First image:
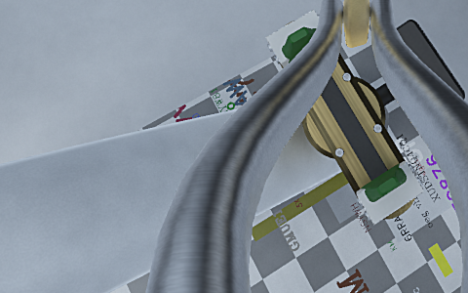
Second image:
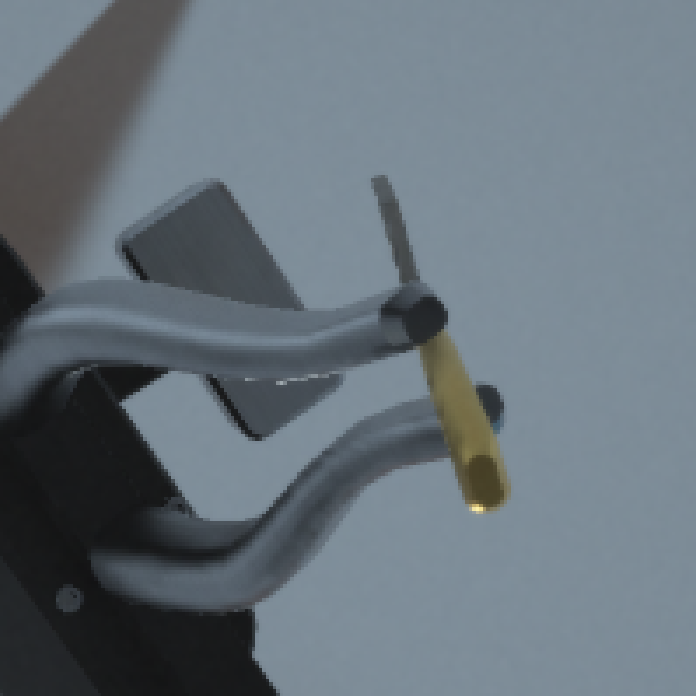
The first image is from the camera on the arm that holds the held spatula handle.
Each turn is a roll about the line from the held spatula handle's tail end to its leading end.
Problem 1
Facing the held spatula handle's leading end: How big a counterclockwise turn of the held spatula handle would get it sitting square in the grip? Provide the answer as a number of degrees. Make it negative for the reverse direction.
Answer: 16
